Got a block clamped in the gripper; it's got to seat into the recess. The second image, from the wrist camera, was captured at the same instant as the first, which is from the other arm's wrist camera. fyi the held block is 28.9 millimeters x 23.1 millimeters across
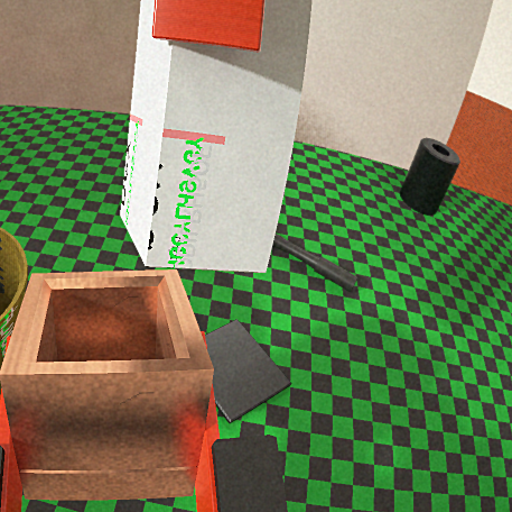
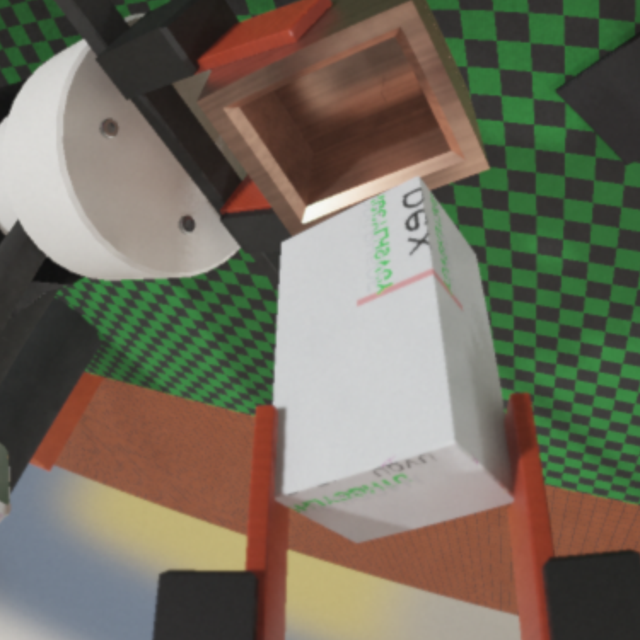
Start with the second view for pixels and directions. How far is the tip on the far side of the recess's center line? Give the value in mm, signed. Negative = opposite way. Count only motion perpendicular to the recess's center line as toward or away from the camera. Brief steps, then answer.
The second view: tip at (380, 247), recess at (346, 132)
The first view: tip at (185, 241), recess at (105, 312)
Let g be the gap along the axis, d the offset away from the second view's camera, and s the offset to the right in the second view
s ≈ 6.8 mm
In the second view it looks 21.2 mm out along the axis: 0.48 g + 0.87 d - 0.05 s = 21.2
In the first view it looks 13.9 mm out along the axis: 0.88 g - 0.22 d + 0.43 s = 13.9
Solving: g = 16.4 mm, d = 15.7 mm
So: 15.7
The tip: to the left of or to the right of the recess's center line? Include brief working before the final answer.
Tip at (380, 247), recess at (346, 132)
Gap along the axis ≈ 16.4 mm
Pushed straight in, it lands at (379, 198)
Its miss has a component of 33.9 px right
Scale that way ≈ 5.02 px/mm
Offset = 33.9 / 5.02 = 6.8 mm
So: right
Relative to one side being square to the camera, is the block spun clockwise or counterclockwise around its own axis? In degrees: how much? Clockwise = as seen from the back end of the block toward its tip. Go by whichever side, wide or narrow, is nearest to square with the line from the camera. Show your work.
Across its tip, its midline runs from (317, 276) to (448, 216)
Square to the camera, that would run from (304, 253) to (457, 242)
So it's rolled about 28° counterclockwise
So: 28° counterclockwise
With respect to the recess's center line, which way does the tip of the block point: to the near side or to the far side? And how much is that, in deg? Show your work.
If it were straight, the block would be seen about 38° from end-on
It's seen about 45° from end-on
Its back end leans 45 - 38 = 7° to the far side, so its tip points to the near side
So: 7° to the near side
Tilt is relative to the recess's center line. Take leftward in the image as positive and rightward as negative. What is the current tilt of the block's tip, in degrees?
3°
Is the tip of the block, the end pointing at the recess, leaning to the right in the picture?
No
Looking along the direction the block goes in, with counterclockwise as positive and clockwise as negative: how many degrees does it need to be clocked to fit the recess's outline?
-6°
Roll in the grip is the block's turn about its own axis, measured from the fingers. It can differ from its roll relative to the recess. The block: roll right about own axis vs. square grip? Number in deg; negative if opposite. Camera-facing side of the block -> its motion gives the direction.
-28
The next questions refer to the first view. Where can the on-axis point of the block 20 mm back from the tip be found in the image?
(200, 144)
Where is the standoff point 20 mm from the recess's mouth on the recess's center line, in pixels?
(102, 224)
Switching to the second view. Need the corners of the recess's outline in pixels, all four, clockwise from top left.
(237, 112), (395, 40), (452, 155), (306, 213)
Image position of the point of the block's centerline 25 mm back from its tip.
(388, 353)
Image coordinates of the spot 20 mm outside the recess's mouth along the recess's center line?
(343, 188)
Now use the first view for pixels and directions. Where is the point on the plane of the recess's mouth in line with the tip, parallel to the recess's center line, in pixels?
(182, 312)
